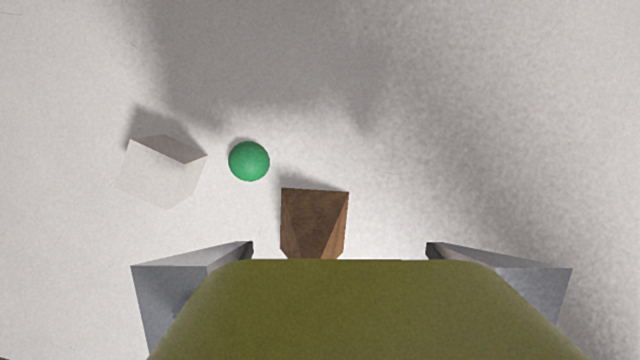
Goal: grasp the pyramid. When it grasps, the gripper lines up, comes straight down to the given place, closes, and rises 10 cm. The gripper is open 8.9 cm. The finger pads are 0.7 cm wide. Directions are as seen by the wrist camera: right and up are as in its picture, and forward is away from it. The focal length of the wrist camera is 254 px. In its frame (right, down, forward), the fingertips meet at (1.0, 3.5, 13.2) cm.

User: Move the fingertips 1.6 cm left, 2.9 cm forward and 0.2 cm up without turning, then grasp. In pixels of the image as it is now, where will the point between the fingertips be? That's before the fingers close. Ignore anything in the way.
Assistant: (310, 231)

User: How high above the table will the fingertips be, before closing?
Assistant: 5.2 cm

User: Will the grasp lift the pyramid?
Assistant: No

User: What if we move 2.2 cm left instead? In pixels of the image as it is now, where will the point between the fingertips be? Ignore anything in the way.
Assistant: (296, 247)

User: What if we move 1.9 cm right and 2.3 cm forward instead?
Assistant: (366, 237)

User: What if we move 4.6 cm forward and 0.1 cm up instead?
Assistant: (334, 227)

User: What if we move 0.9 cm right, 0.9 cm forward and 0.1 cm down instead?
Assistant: (355, 244)
